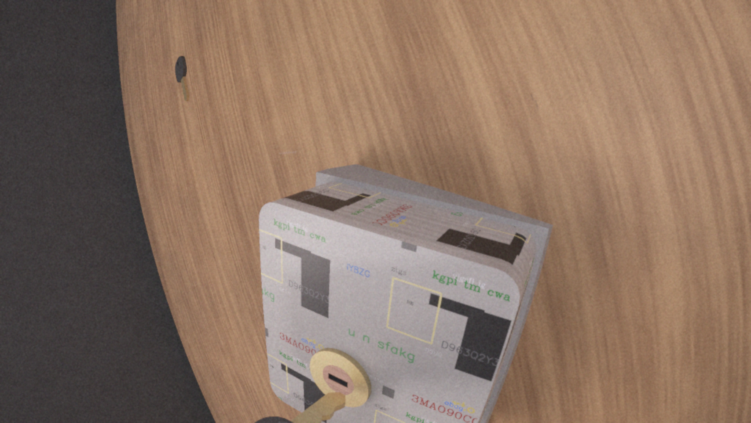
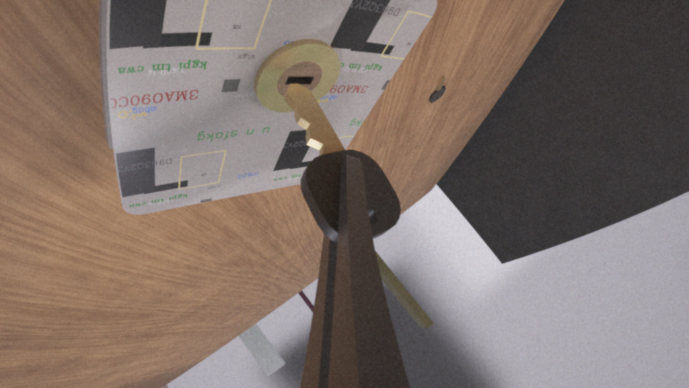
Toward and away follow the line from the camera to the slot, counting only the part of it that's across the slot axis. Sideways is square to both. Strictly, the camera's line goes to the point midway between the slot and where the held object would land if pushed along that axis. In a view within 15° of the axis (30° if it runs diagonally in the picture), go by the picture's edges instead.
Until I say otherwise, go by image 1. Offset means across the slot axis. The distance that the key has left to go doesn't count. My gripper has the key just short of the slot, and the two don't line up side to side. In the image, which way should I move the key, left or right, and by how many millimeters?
Left, 5.3 mm
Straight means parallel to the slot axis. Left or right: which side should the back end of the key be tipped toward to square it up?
Right
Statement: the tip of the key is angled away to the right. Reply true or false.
true
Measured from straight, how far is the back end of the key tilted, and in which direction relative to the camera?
2.8°, toward the camera
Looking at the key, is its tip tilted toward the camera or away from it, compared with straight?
away
